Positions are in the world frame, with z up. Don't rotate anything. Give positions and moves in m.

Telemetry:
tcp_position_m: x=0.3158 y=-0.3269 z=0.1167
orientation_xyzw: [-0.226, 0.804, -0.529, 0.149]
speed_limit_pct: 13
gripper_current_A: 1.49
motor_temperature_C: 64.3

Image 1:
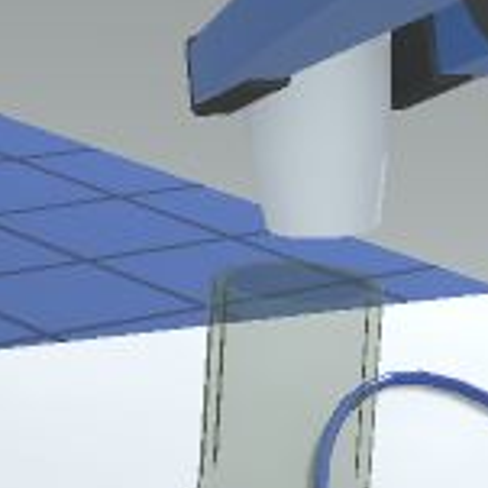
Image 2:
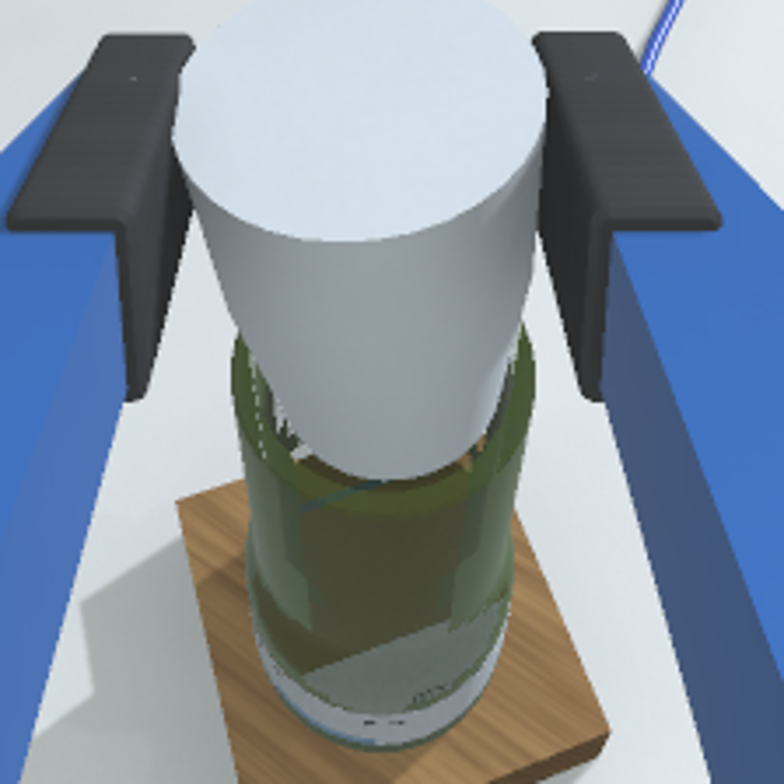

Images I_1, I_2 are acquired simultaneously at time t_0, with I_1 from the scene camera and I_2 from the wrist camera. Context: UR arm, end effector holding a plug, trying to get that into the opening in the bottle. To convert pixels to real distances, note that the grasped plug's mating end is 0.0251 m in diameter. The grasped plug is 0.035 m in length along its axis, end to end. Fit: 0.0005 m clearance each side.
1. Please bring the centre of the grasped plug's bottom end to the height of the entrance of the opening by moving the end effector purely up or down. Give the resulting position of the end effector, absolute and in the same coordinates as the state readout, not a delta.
x=0.3158 y=-0.3269 z=0.1041
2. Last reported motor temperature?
64.3 C
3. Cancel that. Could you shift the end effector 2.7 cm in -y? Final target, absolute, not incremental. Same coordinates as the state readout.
x=0.3158 y=-0.3539 z=0.1167
